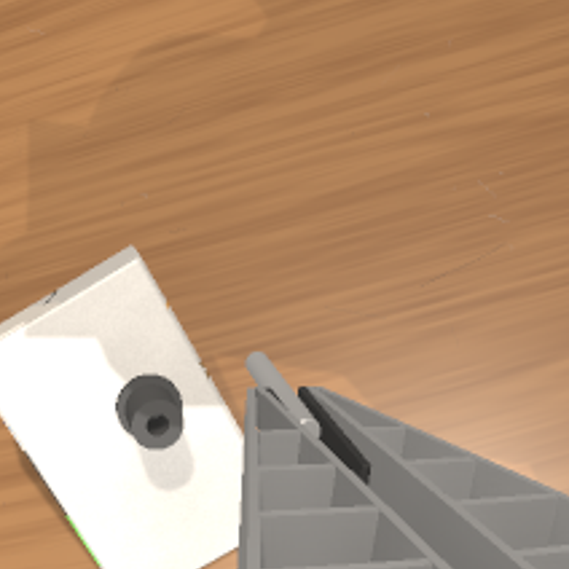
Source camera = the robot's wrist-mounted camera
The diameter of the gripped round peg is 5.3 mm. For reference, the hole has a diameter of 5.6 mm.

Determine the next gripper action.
Tilt the gripped round peg's tail end 3 degrees to the right, pivoting on its tip. Move the gripped round peg 18.9 mm to the left and 20.3 mm toward the bottom of the picture. Then push it straight in.
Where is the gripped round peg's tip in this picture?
(256, 362)
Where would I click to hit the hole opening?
(157, 425)
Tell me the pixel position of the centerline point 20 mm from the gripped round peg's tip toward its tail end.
(276, 390)
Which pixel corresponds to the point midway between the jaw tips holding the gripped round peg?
(282, 402)
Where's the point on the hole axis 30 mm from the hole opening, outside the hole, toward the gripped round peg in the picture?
(180, 473)
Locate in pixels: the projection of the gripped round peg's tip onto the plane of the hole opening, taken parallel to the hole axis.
(239, 343)
